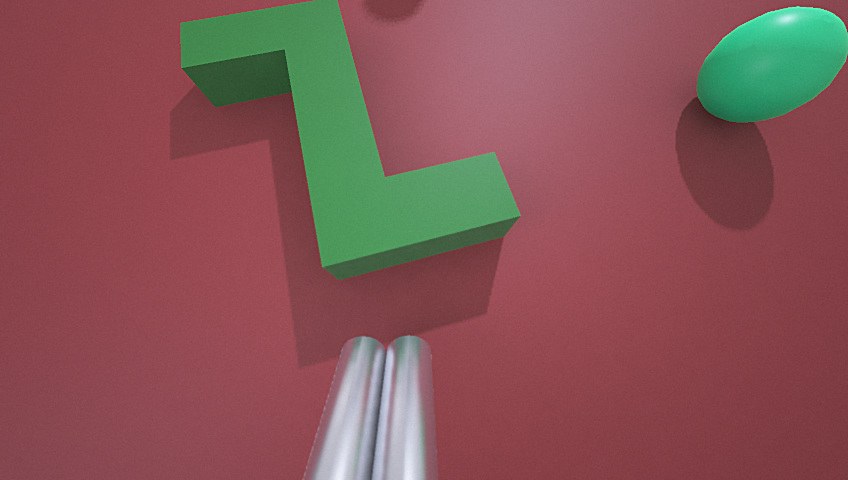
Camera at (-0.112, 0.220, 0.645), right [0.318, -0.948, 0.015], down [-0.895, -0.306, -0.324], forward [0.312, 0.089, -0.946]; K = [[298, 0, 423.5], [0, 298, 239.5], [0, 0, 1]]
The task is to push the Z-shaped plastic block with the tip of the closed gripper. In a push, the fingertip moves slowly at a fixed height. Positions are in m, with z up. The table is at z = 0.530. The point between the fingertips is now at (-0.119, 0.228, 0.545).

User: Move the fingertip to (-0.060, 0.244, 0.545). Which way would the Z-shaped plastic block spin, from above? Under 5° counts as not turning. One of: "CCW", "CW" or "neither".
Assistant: CCW

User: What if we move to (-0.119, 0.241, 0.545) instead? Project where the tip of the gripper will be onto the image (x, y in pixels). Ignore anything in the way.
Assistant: (349, 340)
